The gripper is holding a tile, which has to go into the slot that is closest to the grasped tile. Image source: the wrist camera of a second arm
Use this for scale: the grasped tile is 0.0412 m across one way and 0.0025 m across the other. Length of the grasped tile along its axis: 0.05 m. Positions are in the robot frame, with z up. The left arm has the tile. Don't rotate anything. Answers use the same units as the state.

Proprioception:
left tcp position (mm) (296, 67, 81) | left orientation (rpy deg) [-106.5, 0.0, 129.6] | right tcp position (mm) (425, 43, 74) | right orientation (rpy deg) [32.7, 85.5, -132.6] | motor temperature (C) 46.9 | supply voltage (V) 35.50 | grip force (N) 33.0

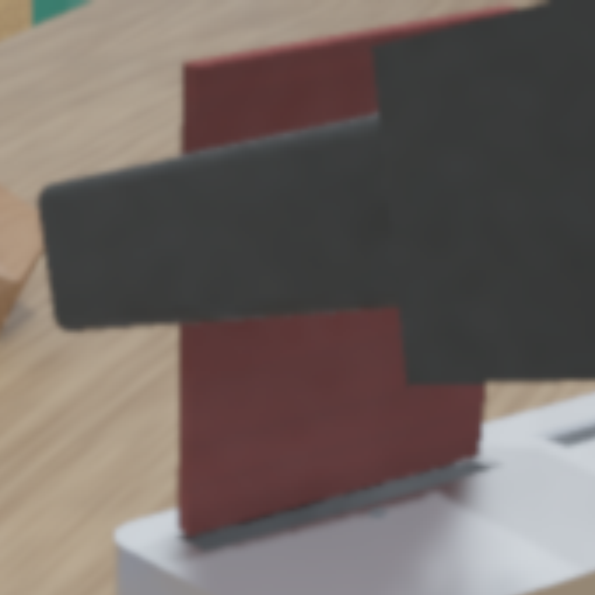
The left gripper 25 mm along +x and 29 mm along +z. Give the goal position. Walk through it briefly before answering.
Now at (296, 67, 81)
Move by (25, 0, 29)
x: 296 + 25 = 321
y: 67 + 0 = 67
z: 81 + 29 = 110
=> (321, 67, 110)
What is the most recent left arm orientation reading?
[-106.5, 0.0, 129.6]
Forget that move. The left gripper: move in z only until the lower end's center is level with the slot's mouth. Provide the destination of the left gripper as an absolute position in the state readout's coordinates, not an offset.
(296, 67, 80)
